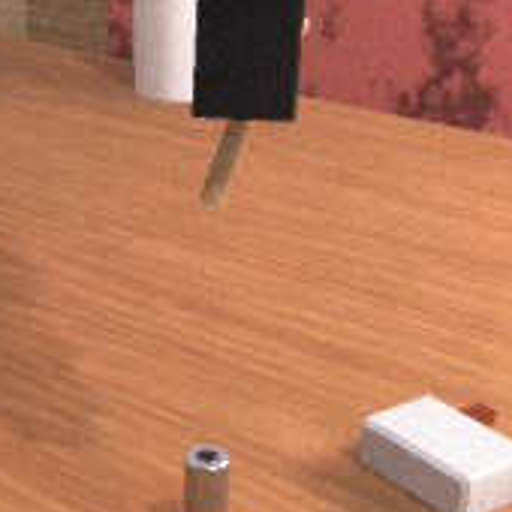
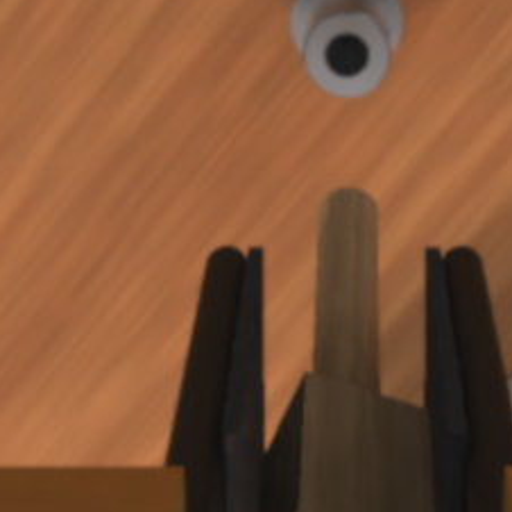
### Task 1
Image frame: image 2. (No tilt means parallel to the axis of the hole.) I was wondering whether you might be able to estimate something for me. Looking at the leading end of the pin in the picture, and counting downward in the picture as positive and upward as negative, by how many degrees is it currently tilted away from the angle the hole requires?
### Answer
-19°
